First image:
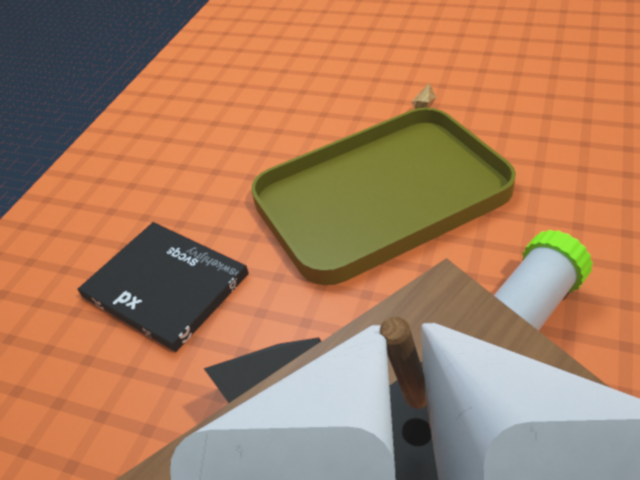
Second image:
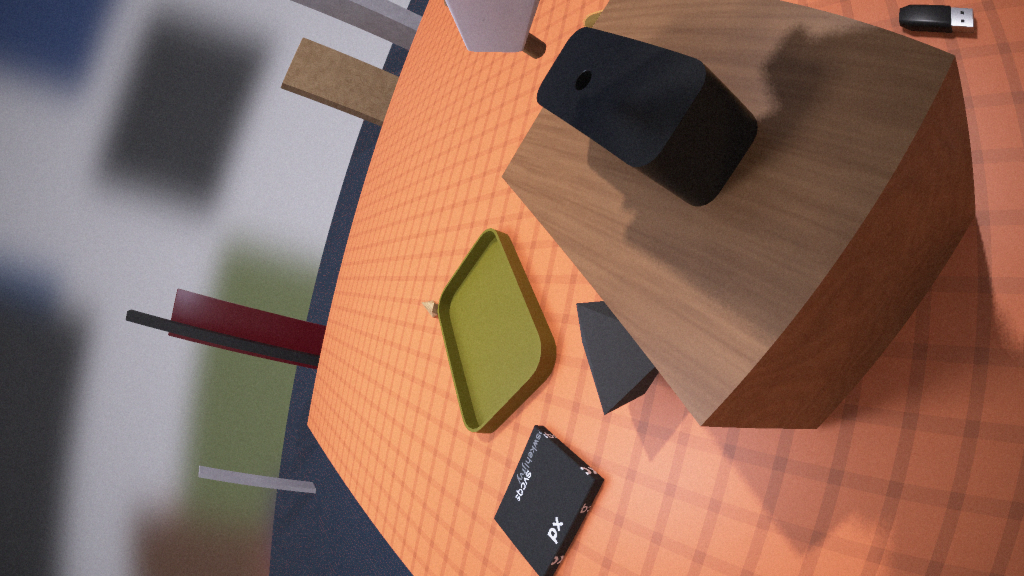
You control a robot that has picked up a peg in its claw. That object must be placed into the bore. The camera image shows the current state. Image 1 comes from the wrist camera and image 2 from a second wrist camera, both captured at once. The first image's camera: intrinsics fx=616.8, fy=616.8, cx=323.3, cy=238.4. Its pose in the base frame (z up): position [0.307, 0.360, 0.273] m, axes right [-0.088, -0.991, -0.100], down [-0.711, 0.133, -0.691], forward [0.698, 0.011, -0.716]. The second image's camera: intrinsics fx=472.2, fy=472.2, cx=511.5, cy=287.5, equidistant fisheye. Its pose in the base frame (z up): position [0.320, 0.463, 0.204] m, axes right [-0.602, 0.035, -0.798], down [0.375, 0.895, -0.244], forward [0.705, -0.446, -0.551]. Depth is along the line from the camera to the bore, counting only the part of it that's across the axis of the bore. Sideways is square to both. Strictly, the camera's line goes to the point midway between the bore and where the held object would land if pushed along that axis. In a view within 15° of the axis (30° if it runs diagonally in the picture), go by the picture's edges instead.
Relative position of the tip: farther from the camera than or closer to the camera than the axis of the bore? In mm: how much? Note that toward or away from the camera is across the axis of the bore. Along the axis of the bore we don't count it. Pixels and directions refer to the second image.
0 mm
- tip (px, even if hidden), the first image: (417, 397)
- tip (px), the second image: (540, 51)
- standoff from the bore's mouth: 18 mm
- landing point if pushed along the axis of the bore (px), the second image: (584, 79)
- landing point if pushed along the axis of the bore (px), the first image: (417, 433)
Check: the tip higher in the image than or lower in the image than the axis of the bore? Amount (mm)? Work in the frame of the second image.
0 mm
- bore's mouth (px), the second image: (583, 80)
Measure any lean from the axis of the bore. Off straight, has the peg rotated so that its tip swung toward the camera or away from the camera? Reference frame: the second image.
Away from the camera
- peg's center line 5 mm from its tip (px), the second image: (528, 43)
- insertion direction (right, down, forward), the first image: [0.10, 0.69, 0.72]
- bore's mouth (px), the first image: (417, 431)
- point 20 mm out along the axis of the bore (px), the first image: (417, 390)
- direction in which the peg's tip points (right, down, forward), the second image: [0.71, 0.14, 0.69]
